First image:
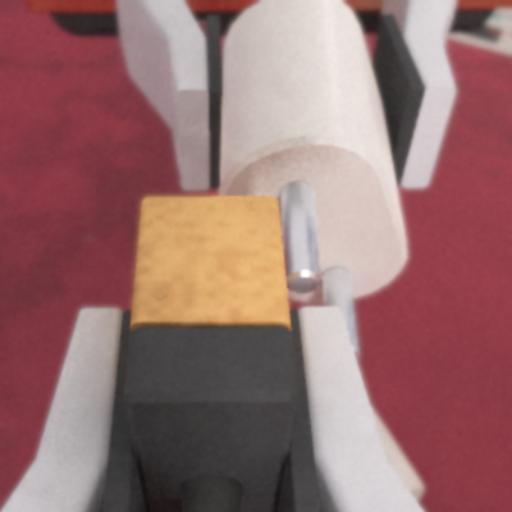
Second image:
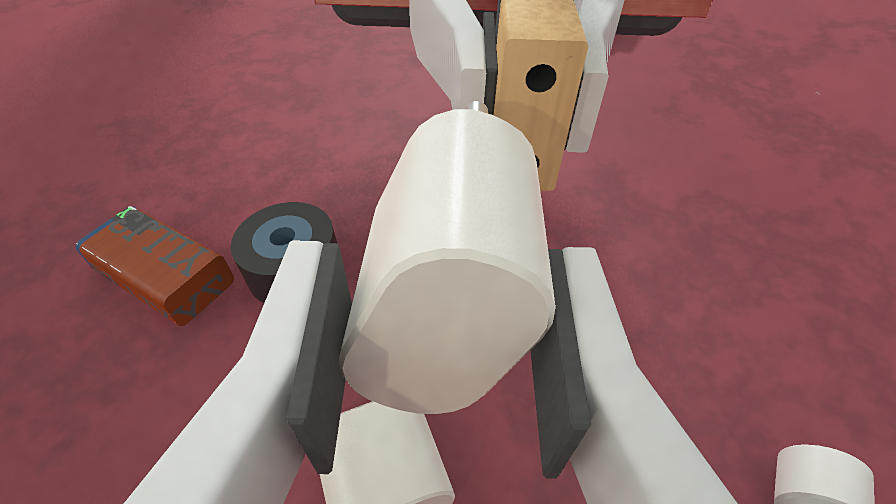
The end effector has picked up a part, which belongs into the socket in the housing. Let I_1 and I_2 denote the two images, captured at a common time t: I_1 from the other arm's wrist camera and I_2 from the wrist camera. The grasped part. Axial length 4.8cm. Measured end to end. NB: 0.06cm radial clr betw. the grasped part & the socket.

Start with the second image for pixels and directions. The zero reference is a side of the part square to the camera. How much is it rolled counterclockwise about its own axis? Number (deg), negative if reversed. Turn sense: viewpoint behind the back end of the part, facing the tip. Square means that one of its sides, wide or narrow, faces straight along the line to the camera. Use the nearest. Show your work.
Across its tip, its midline runs from (444, 146) to (463, 154)
Square to the camera, that would run from (443, 149) to (464, 151)
So it's rolled about 22° clockwise
Final answer: -22
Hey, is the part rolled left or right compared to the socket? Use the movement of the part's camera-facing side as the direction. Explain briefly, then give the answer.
Across its tip, its midline runs from (444, 146) to (463, 154)
Matched to the socket, that would run from (443, 149) to (464, 150)
So it's rolled about 24° right
Final answer: Right
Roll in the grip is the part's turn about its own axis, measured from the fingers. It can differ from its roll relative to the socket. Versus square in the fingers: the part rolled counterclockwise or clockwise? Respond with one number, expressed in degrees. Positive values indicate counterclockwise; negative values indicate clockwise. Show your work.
Across its tip, its midline runs from (444, 146) to (463, 154)
Square in the fingers, that would run from (443, 149) to (464, 150)
So it's rolled about 24° clockwise
Final answer: -24
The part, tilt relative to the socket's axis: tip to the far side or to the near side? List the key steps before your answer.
If it were straight, the part would be seen about 37° from end-on
It's seen about 32° from end-on
Its back end leans 37 - 32 = 5° to the near side, so its tip points to the far side
Final answer: Far side
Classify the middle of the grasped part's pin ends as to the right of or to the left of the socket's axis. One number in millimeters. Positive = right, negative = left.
-15.5
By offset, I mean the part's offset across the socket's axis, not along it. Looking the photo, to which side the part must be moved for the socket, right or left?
Right
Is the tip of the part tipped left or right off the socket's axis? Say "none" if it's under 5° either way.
none
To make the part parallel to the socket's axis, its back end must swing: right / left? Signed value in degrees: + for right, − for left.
+1
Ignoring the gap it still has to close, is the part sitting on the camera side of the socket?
No
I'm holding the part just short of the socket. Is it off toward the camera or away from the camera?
It's off away from the camera.
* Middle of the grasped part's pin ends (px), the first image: (326, 326)
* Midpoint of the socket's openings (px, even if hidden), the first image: (210, 302)
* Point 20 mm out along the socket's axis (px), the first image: (209, 193)
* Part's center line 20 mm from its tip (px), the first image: (316, 211)
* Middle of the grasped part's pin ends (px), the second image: (454, 150)
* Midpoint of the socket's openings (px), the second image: (533, 124)
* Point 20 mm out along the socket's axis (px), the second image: (543, 195)
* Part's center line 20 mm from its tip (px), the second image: (449, 213)
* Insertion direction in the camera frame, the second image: [0.02, -0.75, 0.66]
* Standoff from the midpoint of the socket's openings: 1.0 mm
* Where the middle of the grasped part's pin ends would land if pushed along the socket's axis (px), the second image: (454, 147)
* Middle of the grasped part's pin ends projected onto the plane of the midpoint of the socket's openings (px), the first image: (326, 332)
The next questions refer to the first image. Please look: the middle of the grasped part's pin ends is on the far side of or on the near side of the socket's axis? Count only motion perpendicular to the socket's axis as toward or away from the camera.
Far side
